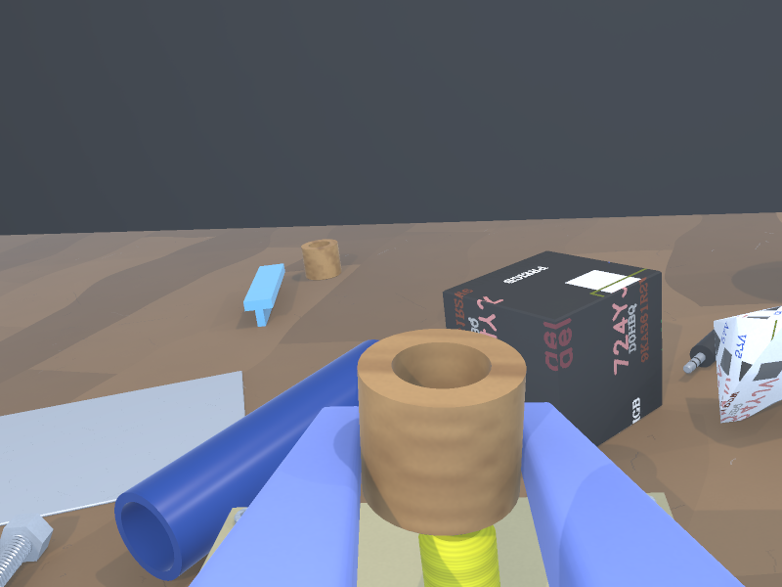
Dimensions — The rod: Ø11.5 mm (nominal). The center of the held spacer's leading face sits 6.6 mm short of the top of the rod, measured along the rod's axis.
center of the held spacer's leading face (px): (440, 484)
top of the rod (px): (455, 524)
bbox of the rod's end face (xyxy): [429, 508, 482, 541]
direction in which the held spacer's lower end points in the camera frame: [0.02, 0.92, 0.38]
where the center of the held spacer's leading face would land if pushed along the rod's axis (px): (444, 523)
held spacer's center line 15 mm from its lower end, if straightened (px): (430, 392)

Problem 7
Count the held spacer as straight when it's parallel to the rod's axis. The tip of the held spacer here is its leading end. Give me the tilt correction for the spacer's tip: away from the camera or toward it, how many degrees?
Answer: Toward the camera, 4°

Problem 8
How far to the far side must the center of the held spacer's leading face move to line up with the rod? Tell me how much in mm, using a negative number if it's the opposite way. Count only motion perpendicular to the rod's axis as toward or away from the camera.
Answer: -0.6

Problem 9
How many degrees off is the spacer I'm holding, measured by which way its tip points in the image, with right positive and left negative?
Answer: -6°

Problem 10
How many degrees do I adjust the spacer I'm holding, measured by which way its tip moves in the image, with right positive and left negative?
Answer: 6°
